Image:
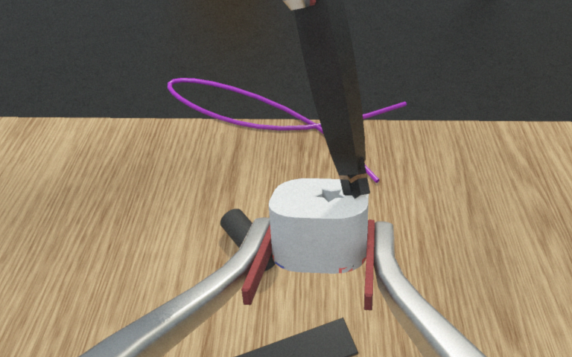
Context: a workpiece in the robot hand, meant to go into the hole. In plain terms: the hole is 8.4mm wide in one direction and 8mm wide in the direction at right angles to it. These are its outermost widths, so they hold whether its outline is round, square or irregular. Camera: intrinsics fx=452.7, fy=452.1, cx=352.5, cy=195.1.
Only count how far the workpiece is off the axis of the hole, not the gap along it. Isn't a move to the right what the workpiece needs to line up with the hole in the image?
No
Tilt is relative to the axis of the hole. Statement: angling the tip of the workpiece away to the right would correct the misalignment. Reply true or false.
false
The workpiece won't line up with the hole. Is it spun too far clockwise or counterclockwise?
It's spun 10° too far clockwise.
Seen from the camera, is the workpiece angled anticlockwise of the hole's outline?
No
